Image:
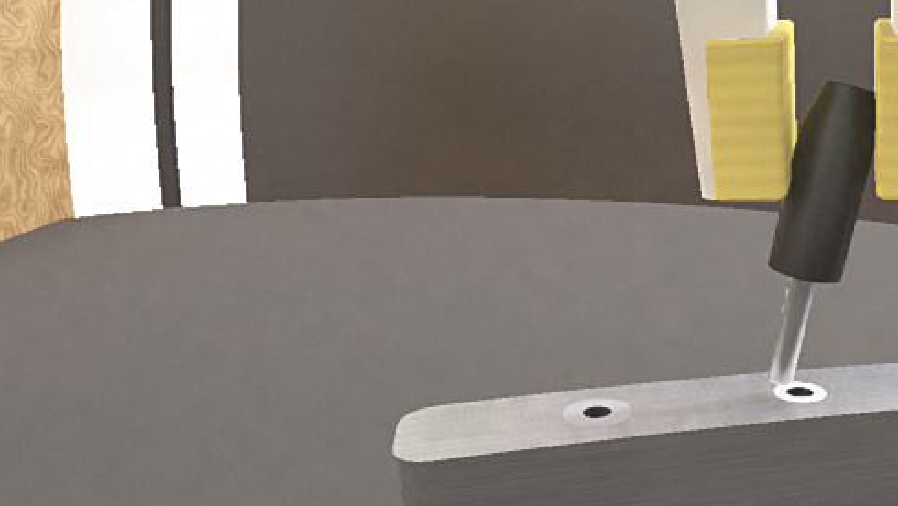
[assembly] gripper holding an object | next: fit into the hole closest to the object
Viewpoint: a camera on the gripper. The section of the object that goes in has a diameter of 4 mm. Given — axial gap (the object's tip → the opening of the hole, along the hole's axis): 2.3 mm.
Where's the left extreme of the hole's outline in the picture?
(785,391)
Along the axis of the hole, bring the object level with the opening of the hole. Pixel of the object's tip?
(778,395)
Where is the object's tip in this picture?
(779,381)
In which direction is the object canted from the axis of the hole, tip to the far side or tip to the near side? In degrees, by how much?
far side, 1.2°
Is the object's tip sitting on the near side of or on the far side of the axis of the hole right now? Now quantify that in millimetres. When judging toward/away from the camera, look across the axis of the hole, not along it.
near side, 1.6 mm
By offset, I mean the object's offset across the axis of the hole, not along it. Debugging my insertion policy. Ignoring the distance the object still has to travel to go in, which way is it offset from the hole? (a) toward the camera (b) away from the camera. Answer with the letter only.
a
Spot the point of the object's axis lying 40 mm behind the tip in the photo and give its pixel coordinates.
(840,125)
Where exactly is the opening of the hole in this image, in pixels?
(799,392)
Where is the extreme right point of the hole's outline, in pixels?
(813,393)
